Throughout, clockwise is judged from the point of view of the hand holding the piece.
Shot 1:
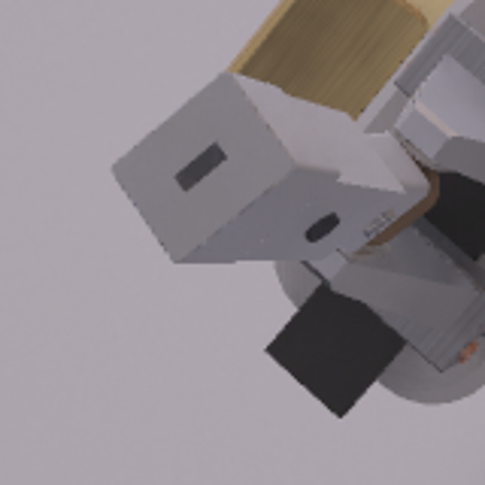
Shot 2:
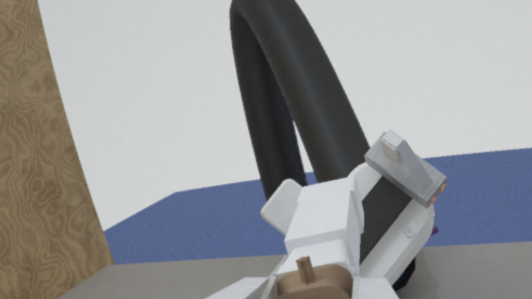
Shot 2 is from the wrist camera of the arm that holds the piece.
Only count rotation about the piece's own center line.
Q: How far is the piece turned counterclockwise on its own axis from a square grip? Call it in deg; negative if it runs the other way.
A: 12

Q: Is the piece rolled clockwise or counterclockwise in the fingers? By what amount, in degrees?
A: Counterclockwise, 12°
